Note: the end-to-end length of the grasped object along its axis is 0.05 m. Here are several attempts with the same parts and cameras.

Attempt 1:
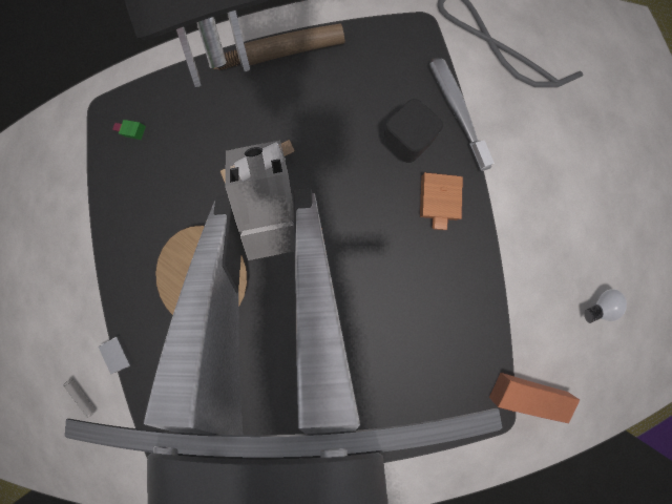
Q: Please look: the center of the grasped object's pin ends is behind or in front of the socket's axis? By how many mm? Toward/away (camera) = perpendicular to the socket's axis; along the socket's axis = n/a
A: behind, 2 mm
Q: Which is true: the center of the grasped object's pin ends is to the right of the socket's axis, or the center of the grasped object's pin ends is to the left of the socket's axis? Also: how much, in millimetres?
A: left, 4 mm
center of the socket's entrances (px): (254, 161)
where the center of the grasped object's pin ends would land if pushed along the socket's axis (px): (240, 161)
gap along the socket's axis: 29 mm

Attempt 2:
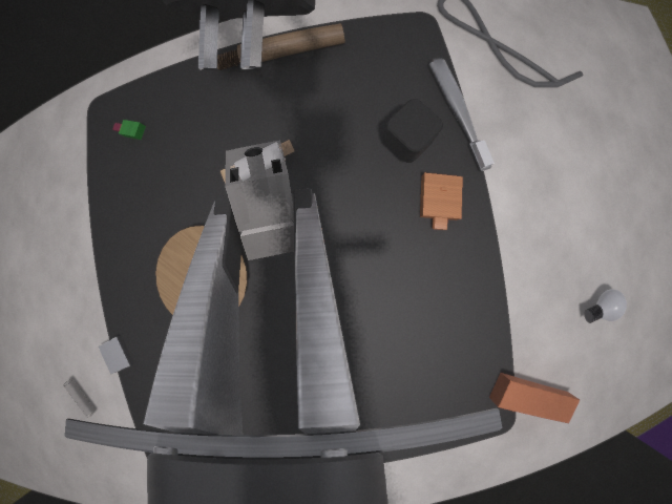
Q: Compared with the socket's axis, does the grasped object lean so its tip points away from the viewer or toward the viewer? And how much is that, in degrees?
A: toward, 17 degrees
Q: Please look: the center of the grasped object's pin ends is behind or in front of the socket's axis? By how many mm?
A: in front, 2 mm
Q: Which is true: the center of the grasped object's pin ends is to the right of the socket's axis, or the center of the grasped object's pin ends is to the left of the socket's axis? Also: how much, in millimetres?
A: right, 1 mm
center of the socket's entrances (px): (254, 161)
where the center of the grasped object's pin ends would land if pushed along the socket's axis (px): (257, 163)
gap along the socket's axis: 30 mm

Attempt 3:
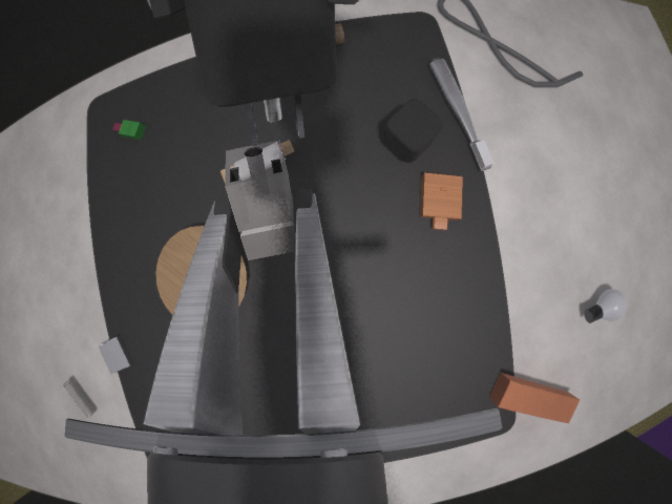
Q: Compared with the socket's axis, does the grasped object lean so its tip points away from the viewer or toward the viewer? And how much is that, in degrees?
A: away, 3 degrees
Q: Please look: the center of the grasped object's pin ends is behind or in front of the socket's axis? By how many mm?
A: 0 mm
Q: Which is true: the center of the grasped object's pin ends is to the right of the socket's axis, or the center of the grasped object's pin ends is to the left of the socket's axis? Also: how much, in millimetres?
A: right, 8 mm
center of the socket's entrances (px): (254, 161)
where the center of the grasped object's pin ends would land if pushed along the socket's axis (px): (280, 155)
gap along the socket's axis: 10 mm

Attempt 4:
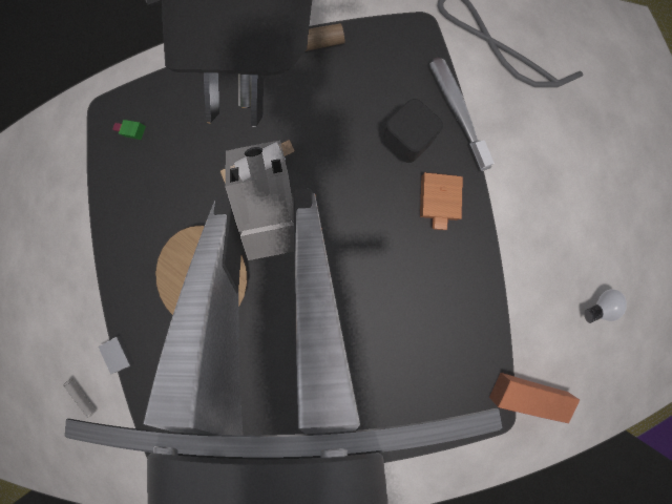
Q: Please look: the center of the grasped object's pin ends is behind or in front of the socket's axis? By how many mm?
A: behind, 1 mm
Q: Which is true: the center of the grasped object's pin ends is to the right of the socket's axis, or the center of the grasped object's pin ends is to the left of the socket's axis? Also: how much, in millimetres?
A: left, 1 mm
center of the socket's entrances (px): (254, 161)
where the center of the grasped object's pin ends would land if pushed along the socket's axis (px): (250, 159)
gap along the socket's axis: 16 mm

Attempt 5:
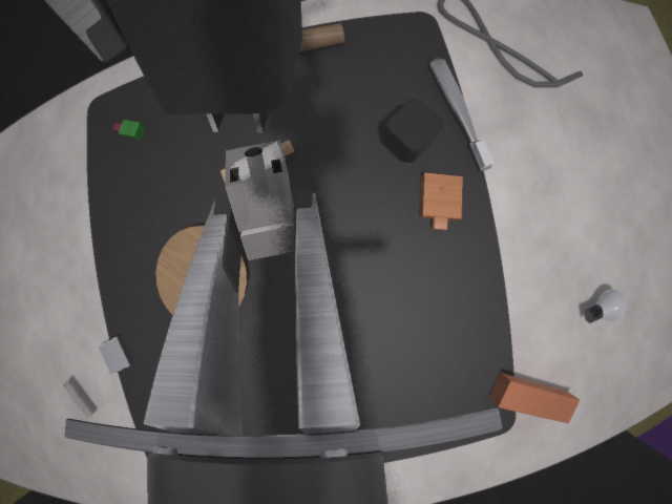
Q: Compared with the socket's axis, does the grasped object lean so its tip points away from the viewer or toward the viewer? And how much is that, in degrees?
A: away, 23 degrees
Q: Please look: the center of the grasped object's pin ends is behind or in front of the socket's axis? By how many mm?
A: behind, 2 mm
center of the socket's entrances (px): (254, 161)
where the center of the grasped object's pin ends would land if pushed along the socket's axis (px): (254, 158)
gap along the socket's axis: 16 mm

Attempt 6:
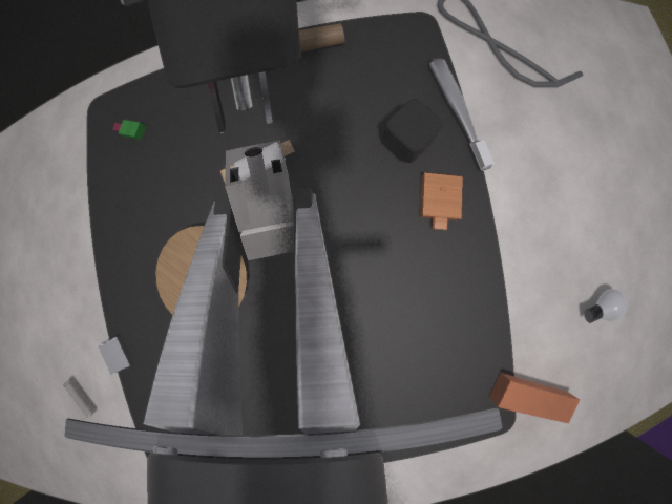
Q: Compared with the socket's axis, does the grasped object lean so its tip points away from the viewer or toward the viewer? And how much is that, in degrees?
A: 0 degrees
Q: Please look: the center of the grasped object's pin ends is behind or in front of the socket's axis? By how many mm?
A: 0 mm
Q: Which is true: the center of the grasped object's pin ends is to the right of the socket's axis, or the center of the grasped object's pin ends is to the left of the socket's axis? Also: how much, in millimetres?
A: 0 mm
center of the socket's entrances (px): (254, 161)
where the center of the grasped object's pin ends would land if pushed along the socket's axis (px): (254, 161)
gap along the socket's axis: 15 mm

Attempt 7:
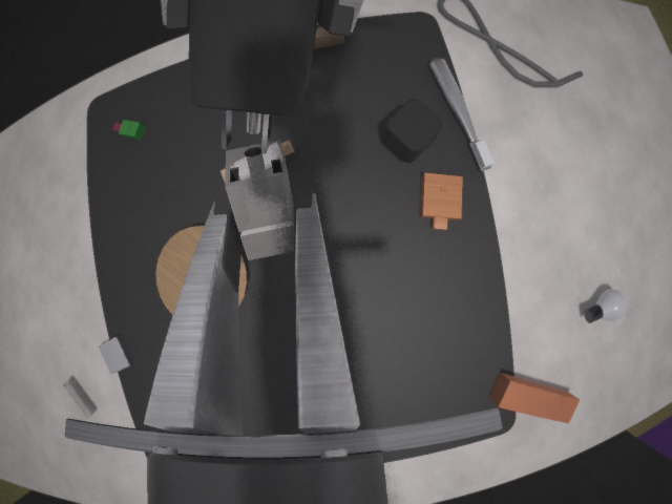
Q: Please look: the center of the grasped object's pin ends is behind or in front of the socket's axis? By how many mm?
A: behind, 11 mm
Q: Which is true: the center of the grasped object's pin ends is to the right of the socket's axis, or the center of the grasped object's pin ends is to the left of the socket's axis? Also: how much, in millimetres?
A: 0 mm
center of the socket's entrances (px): (254, 161)
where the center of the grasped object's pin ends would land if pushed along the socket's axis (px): (250, 144)
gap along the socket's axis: 2 mm

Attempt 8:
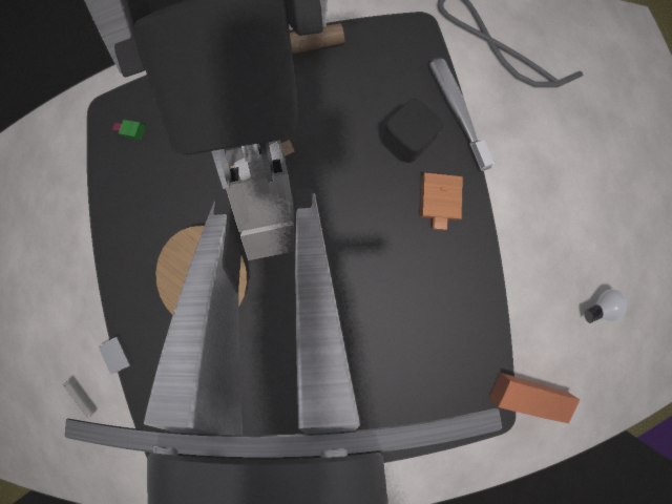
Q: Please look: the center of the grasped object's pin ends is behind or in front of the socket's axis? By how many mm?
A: in front, 5 mm
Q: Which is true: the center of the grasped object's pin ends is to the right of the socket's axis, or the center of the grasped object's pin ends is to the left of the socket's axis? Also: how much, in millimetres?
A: left, 2 mm
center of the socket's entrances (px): (254, 161)
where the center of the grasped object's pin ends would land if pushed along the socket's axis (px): (250, 170)
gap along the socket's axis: 0 mm
